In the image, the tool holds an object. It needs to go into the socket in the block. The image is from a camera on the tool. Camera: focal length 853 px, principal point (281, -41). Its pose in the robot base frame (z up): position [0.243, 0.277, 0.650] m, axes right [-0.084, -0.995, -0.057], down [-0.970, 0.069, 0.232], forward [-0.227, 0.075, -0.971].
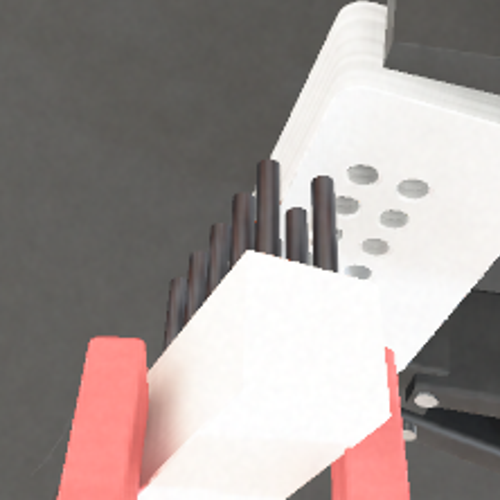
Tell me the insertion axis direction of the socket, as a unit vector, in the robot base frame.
[0.40, -0.08, -0.91]
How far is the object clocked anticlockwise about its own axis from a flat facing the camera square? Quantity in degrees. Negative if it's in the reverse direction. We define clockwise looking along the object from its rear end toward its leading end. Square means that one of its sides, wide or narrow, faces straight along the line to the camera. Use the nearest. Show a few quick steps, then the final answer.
Across its leading end, its midline runs from (211, 226) to (281, 245)
Square to the camera, that would run from (208, 234) to (284, 237)
So it's rolled about 23° clockwise
Answer: -23
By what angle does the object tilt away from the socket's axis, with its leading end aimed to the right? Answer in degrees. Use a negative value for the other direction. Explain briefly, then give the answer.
Leading end at (246, 235)
30 mm back along its center line: (238, 462)
If it were straight, that would be at (213, 458)
The difference has a component of 24.5 px to the right
At about 8.55 px/mm, that's 24.5 / 8.55 = 2.9 mm
Its rear end leans asin(2.9 / 30) = 6° that way, so its leading end points to the left
Answer: -6
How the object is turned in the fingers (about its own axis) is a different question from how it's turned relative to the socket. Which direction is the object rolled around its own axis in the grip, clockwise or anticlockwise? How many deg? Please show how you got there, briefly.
Across its leading end, its midline runs from (211, 226) to (281, 245)
Square in the fingers, that would run from (208, 234) to (284, 237)
So it's rolled about 23° clockwise
Answer: clockwise, 23 degrees
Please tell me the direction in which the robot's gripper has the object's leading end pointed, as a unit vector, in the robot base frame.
[0.44, 0.01, -0.90]
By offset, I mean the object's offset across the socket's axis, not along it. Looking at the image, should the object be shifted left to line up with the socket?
No
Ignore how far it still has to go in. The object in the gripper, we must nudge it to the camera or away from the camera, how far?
Away from the camera, 11.0 mm.
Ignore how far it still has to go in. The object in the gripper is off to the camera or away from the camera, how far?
To the camera, 11.0 mm.
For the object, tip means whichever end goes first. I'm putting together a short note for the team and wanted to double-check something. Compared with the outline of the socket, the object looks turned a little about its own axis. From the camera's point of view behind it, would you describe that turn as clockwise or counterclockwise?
Clockwise
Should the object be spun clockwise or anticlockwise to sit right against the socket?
anticlockwise
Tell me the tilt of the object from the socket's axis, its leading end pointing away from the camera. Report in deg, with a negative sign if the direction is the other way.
-1
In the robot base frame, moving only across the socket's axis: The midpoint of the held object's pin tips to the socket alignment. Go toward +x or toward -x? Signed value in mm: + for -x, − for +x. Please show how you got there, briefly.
Move to the right ≈ 15.8 mm, along [-0.16, -0.99, 0.02]
Move further from the camera ≈ 11.0 mm, along [-0.90, 0.14, -0.41]
x: 15.8 × -0.16 + 11.0 × -0.9 = -12.4 mm
Answer: 12.4
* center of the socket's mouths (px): (351, 242)
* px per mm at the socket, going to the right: 6.3
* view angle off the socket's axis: 56 degrees
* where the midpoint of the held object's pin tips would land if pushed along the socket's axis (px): (253, 189)
